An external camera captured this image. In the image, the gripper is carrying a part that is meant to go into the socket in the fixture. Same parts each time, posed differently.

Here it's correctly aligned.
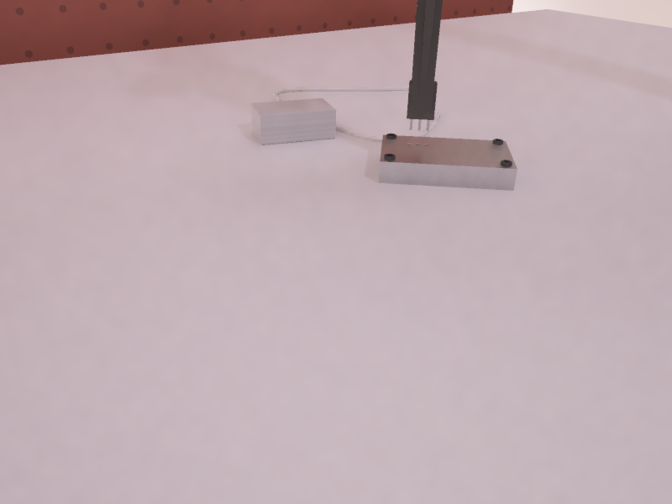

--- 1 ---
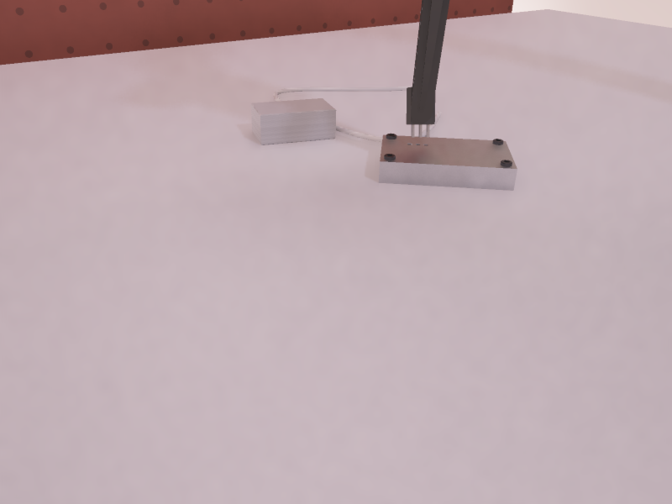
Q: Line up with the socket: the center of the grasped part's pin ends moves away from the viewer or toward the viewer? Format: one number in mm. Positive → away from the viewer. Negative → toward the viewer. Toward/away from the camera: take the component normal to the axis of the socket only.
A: +2
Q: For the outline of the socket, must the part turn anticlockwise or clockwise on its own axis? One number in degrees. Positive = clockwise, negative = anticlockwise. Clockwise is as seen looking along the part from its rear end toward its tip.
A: +25
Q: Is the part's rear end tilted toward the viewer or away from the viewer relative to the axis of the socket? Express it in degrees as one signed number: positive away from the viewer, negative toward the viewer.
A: +17
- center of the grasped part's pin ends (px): [420, 137]

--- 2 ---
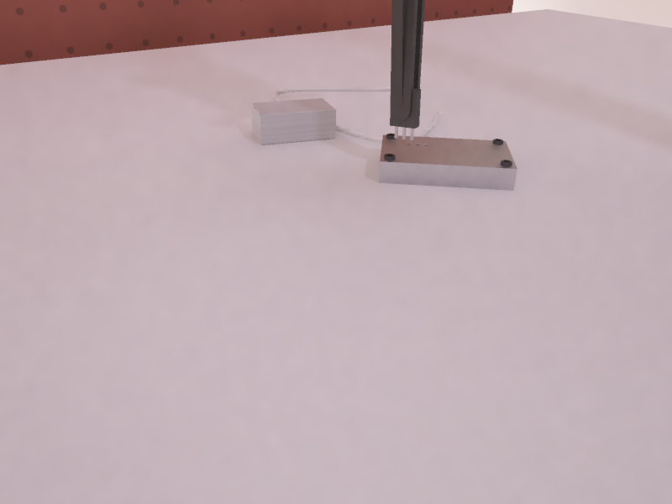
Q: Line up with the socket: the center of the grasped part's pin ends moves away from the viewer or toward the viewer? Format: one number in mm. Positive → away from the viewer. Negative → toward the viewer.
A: +13
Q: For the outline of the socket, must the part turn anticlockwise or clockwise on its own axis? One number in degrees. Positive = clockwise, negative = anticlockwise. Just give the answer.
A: -25
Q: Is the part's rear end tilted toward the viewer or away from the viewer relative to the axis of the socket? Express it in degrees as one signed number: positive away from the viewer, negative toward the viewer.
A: +4
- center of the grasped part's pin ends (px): [403, 138]

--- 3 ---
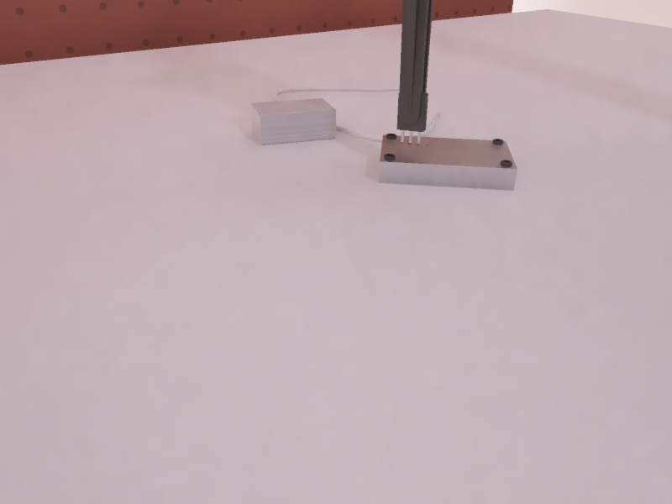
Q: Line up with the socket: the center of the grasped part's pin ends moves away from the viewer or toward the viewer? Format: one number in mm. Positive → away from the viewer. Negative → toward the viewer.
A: +8
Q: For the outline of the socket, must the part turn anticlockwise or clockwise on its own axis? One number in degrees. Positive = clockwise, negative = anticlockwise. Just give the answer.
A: -16
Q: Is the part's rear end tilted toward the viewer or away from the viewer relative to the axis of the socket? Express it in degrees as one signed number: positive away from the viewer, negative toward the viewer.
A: +6
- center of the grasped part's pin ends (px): [410, 142]

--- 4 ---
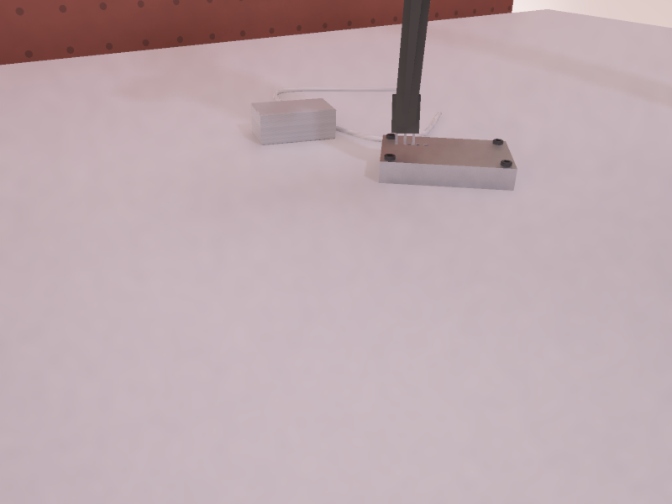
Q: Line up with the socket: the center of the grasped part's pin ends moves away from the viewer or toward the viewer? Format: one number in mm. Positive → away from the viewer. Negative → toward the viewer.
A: +12
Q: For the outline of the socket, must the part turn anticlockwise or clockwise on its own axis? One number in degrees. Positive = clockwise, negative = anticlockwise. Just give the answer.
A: 0
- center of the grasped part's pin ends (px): [404, 144]

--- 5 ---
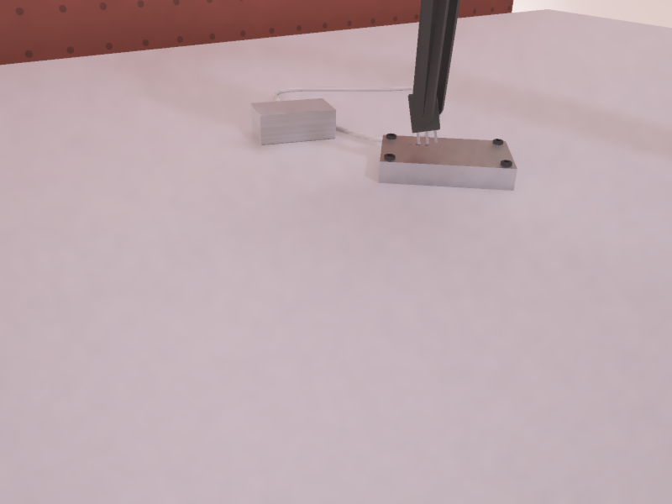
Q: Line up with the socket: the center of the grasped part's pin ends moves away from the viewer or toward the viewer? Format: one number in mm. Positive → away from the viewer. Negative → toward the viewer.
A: +13
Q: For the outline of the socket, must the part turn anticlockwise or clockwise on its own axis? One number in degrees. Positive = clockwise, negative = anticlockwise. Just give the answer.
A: -4
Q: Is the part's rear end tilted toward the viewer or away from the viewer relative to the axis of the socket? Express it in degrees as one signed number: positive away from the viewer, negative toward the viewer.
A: +7
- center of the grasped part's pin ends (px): [427, 143]

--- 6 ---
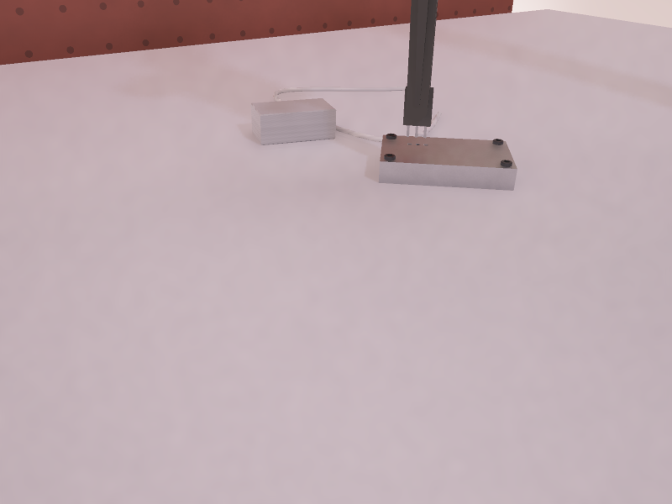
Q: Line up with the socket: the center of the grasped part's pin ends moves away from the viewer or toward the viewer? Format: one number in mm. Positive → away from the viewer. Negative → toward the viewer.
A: +9
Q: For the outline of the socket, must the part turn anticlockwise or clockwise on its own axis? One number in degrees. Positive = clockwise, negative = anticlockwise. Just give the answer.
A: -5
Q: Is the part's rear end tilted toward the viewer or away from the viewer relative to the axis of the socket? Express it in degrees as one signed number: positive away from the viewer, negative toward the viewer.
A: 0
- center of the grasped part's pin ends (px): [416, 137]

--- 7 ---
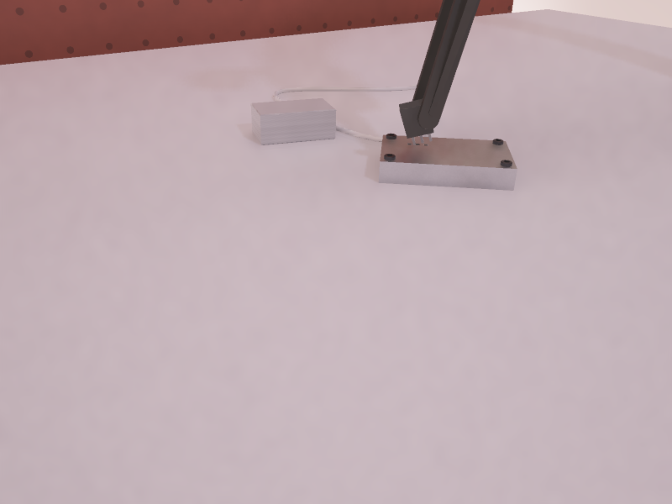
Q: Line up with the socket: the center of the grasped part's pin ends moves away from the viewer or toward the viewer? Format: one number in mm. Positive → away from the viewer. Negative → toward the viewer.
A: +2
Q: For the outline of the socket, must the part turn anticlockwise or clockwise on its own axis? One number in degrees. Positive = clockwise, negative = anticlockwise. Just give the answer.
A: +1
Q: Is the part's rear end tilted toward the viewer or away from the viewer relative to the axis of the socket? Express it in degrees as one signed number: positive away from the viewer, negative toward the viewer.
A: -22
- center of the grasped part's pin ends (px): [422, 142]
